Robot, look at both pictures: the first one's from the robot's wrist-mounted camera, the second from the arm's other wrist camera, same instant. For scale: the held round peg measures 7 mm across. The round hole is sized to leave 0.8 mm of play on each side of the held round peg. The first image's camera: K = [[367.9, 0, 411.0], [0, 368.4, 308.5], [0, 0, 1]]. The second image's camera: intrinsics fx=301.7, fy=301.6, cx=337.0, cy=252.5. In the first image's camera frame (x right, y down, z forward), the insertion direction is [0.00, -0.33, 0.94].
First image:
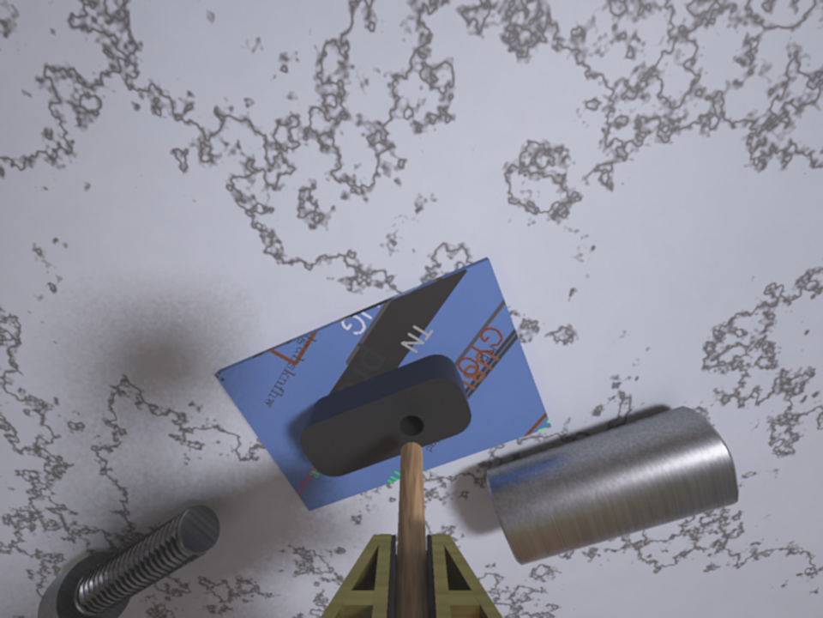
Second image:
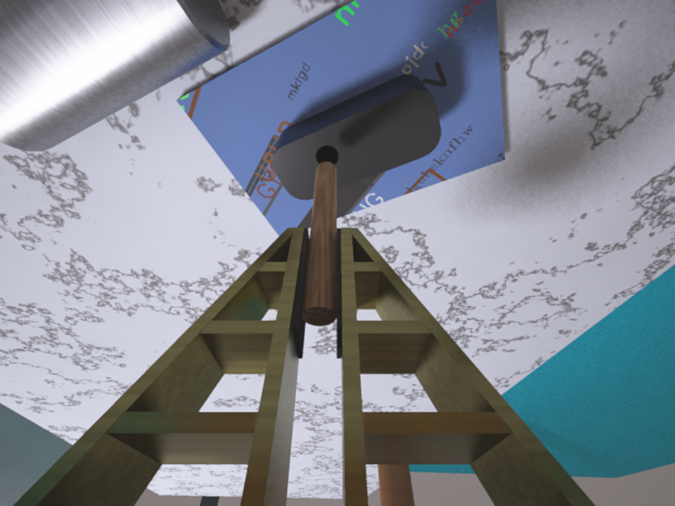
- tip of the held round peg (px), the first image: (411, 451)
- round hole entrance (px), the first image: (411, 425)
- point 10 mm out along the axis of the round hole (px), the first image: (411, 445)
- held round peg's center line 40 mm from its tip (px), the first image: (411, 577)
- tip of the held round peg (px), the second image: (326, 171)
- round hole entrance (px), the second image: (327, 156)
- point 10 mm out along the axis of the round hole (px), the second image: (326, 170)
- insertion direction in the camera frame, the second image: [0.00, -0.70, 0.72]
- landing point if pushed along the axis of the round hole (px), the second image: (327, 154)
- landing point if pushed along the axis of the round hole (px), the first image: (411, 427)
